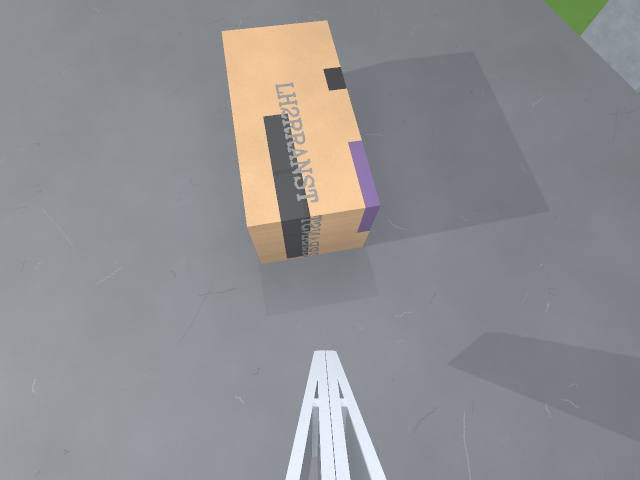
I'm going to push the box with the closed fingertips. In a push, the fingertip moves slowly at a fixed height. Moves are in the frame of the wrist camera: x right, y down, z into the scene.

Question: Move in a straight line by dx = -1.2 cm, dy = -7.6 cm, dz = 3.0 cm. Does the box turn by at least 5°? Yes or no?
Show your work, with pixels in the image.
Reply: The push goes from [324, 366] to [298, 175].
In the image, it goes mostly up.
The center of mass is at [294, 142]. Projected to the push's height, it's at [293, 127].
The push's line passes through the center of mass.
Pushing up, through the center of mass, slides it with almost no turn.
Answer: No

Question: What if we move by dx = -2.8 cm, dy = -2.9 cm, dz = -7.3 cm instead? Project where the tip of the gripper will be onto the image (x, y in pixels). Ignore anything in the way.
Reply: [156, 351]

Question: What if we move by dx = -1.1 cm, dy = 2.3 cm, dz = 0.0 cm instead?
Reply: [294, 429]

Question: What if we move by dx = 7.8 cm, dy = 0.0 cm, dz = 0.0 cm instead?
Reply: [534, 366]
